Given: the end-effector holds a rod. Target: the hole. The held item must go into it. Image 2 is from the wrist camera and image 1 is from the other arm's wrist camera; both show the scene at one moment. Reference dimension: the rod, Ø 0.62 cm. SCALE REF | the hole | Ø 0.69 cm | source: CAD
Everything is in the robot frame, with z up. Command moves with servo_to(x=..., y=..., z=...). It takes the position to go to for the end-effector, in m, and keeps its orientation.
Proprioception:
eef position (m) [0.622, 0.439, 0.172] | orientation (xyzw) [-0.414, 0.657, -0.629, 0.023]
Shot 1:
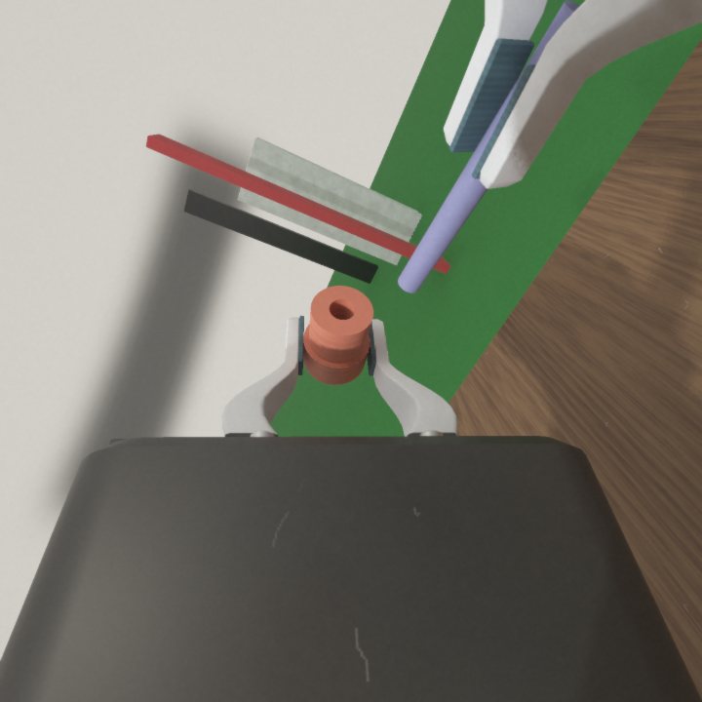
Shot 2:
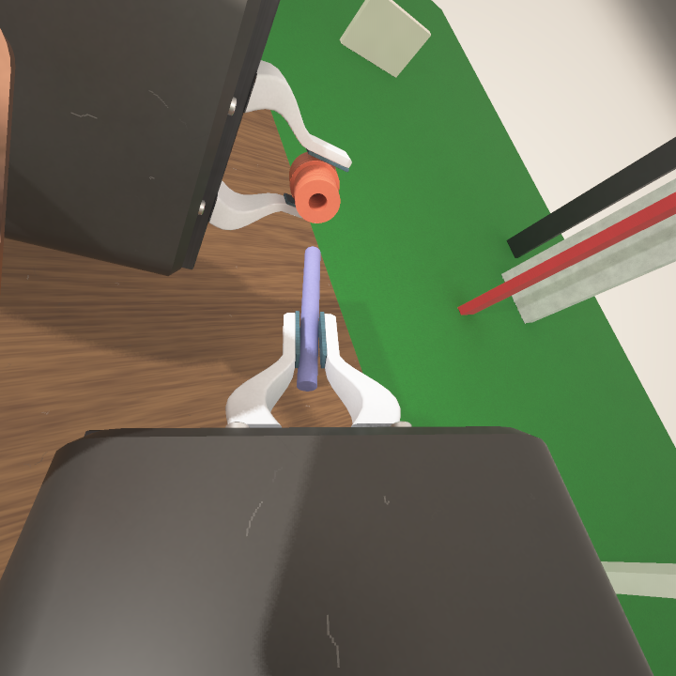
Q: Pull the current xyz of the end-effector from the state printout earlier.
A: [0.622, 0.439, 0.172]
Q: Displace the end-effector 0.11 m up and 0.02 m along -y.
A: servo_to(x=0.622, y=0.419, z=0.282)
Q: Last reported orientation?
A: [-0.414, 0.657, -0.629, 0.023]
